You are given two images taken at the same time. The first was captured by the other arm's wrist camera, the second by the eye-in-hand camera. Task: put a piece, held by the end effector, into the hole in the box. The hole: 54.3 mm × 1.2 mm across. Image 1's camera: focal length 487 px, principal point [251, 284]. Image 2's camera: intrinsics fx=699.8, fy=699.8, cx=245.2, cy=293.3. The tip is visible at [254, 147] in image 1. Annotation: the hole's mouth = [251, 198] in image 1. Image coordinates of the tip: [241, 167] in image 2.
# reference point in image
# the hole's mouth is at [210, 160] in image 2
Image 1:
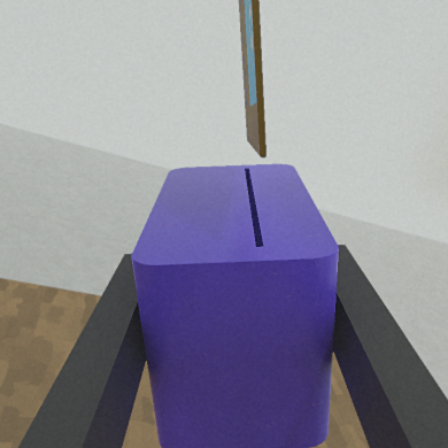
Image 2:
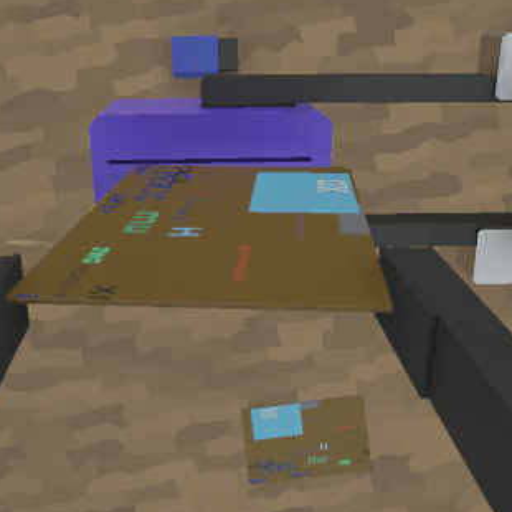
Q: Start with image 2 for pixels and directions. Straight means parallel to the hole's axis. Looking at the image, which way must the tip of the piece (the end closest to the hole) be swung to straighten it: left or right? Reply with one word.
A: left
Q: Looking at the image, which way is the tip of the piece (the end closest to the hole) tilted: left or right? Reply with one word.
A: right
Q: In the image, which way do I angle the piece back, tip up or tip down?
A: Tip down
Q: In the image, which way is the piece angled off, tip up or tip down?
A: Tip up
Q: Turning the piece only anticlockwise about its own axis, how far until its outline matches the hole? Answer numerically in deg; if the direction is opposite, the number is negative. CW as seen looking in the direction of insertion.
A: 0
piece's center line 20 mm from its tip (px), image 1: [247, 25]
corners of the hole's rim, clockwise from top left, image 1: [244, 169], [249, 169], [263, 243], [255, 244]
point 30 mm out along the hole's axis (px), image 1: [247, 36]
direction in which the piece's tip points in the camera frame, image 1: [0.06, 0.95, 0.32]
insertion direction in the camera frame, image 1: [0.03, 0.90, 0.44]
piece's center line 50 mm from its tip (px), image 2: [221, 227]
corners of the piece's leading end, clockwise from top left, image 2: [140, 164], [344, 167], [344, 170], [140, 168]
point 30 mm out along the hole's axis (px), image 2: [212, 185]
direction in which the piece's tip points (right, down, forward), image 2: [0.07, -0.39, 0.92]
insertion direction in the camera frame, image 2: [-0.07, -0.36, 0.93]
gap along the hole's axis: 12 mm
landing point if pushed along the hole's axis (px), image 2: [238, 159]
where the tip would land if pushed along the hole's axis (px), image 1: [255, 209]
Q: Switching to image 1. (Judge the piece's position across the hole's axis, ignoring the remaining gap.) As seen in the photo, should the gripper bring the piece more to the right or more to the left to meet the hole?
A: It should bring it more to the left.
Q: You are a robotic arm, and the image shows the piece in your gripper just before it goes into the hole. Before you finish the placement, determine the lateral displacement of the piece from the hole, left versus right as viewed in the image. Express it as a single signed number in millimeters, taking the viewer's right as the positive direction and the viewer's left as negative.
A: +1 mm
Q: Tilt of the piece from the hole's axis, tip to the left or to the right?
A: right
